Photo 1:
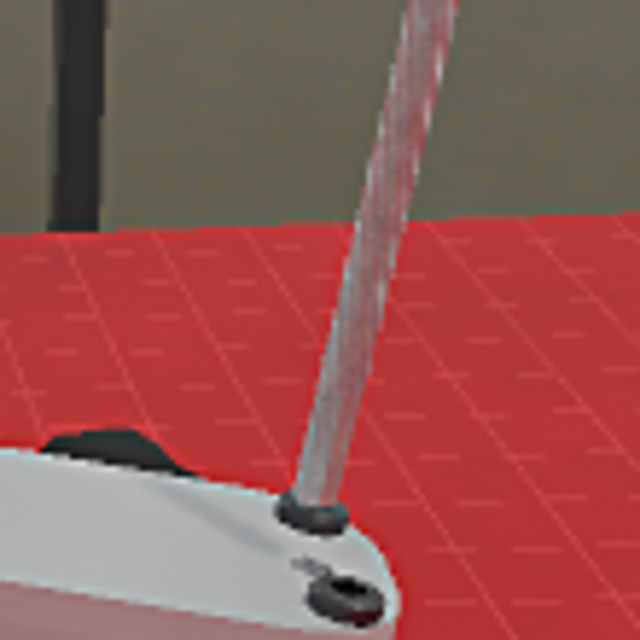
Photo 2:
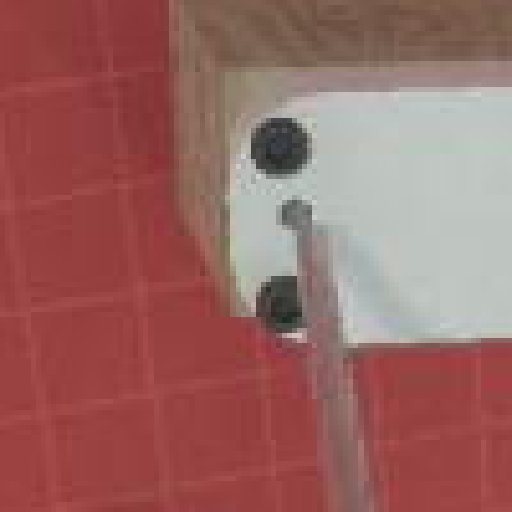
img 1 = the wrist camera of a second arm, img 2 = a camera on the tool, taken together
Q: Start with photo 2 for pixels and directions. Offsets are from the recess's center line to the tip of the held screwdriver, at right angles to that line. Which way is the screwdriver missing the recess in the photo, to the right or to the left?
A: It's missing it to the right.
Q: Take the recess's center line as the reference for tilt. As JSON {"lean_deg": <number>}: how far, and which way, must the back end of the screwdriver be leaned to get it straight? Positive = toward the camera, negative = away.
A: {"lean_deg": 3}
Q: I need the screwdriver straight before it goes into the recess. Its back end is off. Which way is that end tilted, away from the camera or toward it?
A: Away from the camera.
